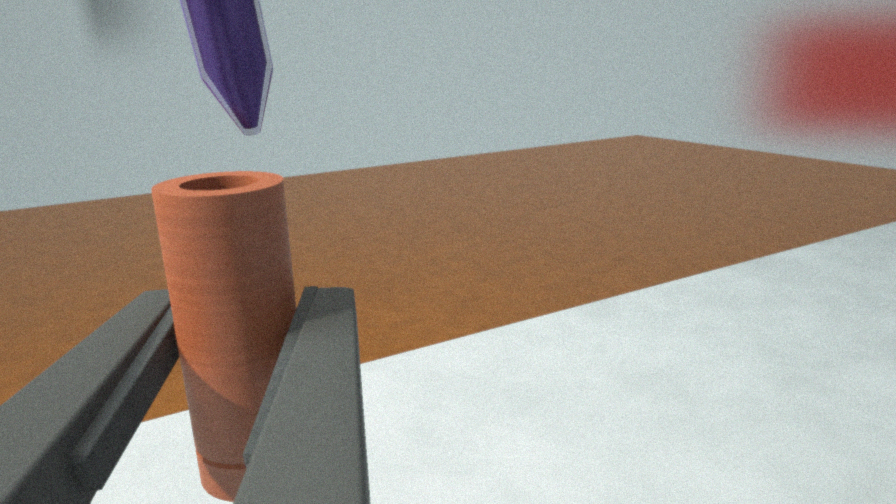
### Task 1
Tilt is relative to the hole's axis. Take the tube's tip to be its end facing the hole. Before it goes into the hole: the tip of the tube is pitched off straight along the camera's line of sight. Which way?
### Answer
Away from the lens
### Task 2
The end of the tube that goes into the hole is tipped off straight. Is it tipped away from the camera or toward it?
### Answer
away
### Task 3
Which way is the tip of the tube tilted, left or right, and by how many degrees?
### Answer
Right, 7 degrees
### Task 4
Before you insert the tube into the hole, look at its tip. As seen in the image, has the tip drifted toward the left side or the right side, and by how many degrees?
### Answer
The right side, 7 degrees
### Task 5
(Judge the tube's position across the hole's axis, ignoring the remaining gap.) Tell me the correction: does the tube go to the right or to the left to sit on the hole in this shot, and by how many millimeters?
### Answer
To the left, 5 millimeters
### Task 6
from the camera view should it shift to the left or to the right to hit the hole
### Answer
to the left
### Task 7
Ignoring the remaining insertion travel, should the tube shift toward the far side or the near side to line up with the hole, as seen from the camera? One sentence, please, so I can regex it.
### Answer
It should shift toward the far side.
